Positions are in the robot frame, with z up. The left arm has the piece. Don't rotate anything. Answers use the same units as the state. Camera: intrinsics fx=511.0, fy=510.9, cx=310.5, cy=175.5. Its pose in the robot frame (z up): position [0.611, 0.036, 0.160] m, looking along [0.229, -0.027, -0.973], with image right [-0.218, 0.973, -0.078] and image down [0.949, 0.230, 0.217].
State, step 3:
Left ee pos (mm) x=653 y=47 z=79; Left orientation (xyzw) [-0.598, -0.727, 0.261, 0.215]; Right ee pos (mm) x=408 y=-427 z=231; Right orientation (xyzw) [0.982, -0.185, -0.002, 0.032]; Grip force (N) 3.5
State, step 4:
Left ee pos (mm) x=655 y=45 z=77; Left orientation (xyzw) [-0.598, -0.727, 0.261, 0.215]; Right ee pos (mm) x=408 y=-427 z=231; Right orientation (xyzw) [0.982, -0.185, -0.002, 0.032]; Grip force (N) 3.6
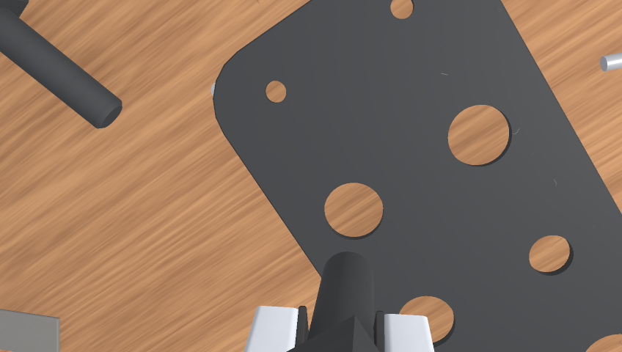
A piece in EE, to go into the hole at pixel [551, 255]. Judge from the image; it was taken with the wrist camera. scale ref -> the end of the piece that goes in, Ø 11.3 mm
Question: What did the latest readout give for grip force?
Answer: 3.6 N
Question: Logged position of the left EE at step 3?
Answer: x=653 y=47 z=79
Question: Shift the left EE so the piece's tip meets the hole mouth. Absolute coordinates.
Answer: x=647 y=99 z=51
